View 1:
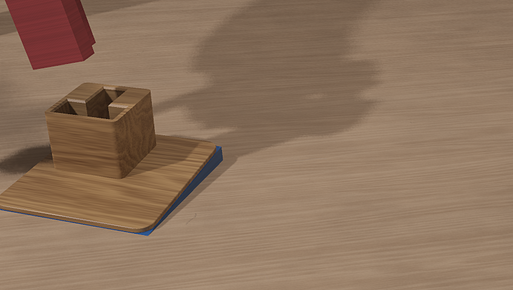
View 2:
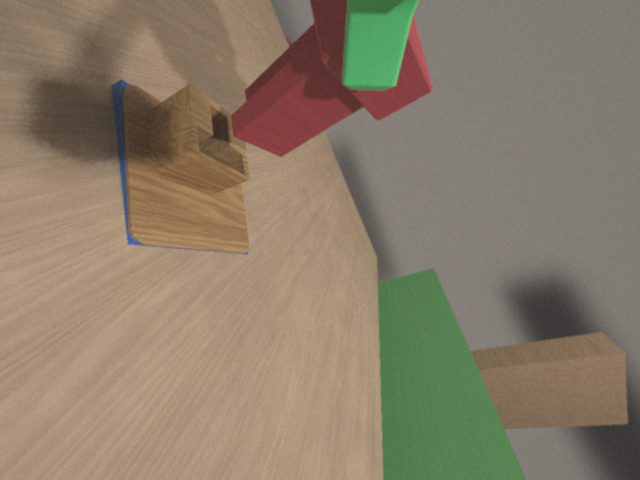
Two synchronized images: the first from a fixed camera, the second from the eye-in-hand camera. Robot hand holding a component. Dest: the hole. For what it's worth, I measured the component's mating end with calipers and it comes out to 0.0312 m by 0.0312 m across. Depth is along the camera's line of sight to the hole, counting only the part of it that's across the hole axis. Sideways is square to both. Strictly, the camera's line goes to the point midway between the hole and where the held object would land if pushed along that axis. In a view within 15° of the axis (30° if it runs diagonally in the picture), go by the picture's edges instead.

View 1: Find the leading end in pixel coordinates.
(73, 54)

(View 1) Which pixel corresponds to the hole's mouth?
(98, 101)

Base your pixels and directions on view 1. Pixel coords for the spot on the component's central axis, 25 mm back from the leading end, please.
(56, 8)

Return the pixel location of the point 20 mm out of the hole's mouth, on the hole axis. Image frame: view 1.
(93, 66)

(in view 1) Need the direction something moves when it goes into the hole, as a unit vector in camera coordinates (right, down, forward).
[0.04, 0.89, 0.46]

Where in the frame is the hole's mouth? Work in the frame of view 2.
(222, 136)

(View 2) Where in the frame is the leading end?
(255, 120)

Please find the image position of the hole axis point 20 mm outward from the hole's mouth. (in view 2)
(249, 123)

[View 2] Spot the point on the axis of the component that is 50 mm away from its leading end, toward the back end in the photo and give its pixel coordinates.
(333, 57)

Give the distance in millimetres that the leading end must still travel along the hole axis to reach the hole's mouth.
29 mm

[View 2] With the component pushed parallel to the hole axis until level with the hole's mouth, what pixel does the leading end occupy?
(215, 141)

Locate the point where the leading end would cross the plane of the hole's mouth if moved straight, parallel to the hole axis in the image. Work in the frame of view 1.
(81, 104)

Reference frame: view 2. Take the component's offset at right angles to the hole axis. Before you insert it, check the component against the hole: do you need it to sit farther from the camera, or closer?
Farther

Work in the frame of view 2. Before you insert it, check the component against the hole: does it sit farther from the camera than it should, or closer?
Closer

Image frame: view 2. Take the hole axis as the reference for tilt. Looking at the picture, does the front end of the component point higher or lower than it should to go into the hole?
lower

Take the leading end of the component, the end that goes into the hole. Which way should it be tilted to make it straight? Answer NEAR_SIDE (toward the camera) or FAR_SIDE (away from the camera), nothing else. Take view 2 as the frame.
NEAR_SIDE

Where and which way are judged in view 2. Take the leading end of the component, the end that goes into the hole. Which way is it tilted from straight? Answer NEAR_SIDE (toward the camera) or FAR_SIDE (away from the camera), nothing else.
FAR_SIDE

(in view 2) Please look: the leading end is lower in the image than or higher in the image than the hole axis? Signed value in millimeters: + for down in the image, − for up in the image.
0
